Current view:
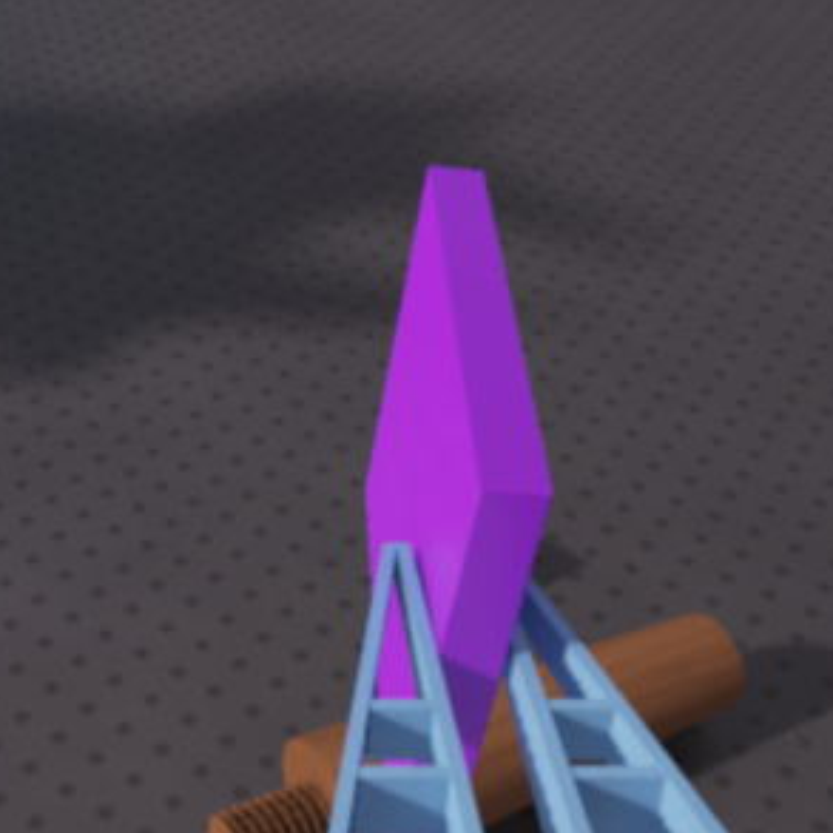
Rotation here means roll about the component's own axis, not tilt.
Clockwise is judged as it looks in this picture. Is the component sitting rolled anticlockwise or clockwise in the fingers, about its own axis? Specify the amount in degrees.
Clockwise, 5 degrees
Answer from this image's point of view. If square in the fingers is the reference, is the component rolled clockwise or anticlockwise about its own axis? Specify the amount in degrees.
Clockwise, 5 degrees
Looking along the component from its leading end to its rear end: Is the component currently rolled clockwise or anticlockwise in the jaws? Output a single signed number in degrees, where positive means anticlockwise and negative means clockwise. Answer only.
+5
